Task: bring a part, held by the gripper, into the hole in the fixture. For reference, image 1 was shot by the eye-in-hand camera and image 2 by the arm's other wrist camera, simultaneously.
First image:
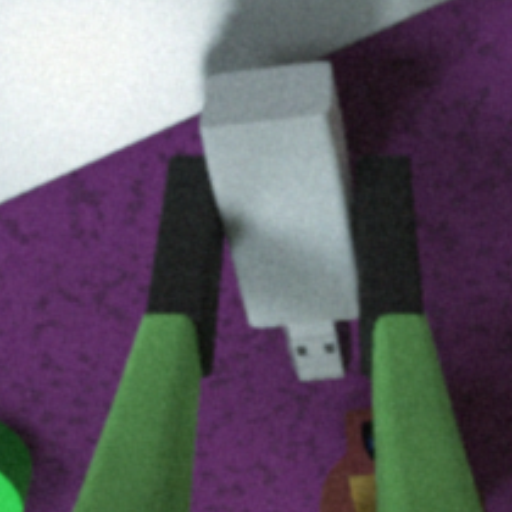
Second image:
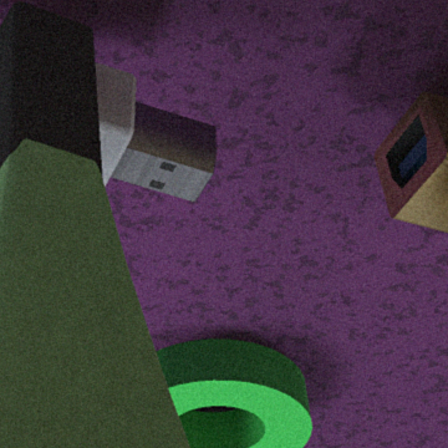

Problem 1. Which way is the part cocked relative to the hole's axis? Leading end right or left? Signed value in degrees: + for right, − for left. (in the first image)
-0.8
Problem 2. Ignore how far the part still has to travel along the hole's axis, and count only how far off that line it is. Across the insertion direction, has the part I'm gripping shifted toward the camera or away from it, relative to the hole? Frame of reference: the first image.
It has shifted toward the camera.
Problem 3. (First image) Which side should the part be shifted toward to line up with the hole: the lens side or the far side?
the far side
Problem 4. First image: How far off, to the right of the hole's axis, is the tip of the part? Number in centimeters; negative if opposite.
-0.68
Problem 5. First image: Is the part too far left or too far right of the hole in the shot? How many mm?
Left, 6.8 mm
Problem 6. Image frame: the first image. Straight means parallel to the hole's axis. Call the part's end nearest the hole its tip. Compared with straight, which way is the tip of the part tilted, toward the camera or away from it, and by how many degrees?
Toward the camera, 2.6°
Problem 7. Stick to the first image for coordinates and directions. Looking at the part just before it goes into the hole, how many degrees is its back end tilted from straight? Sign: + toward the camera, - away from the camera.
-2.6°
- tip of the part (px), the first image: (322, 359)
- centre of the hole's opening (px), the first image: (388, 438)
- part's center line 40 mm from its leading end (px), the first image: (268, 105)
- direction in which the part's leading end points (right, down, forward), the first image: [0.15, 0.77, 0.62]
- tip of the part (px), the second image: (204, 167)
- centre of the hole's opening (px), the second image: (408, 154)
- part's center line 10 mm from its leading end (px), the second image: (130, 145)
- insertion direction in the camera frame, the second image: [0.96, 0.25, 0.15]
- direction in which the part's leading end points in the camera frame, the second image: [0.95, 0.29, 0.12]
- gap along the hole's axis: 2.64 cm
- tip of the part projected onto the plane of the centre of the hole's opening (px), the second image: (392, 216)
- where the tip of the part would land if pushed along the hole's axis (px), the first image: (349, 474)
